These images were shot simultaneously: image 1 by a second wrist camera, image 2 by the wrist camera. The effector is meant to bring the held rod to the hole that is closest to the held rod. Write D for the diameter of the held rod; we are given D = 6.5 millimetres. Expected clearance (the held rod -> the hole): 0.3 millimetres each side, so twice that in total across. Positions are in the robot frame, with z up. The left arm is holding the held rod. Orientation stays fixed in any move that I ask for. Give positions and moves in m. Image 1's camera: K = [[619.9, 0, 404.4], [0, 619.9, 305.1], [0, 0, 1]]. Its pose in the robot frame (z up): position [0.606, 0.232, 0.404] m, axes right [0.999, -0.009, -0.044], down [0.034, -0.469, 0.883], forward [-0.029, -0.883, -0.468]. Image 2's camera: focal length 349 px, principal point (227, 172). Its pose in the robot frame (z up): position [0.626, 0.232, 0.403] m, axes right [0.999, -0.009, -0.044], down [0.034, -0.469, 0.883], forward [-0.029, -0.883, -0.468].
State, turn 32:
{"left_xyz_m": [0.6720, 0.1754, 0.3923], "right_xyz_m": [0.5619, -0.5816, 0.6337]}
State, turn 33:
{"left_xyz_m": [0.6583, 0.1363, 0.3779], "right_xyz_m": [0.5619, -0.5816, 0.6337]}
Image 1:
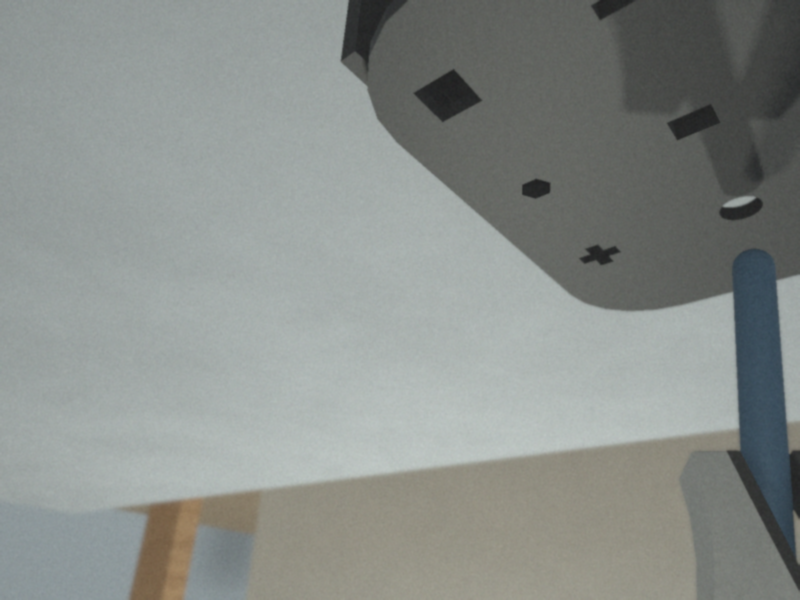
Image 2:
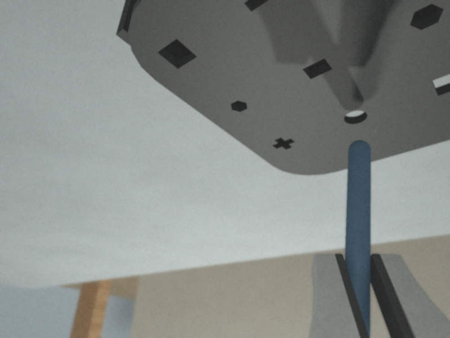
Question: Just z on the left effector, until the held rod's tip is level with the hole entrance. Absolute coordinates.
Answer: [0.6583, 0.1363, 0.3688]

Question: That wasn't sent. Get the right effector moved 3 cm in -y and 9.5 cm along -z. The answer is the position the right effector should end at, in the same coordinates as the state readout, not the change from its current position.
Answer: [0.5619, -0.6116, 0.5387]
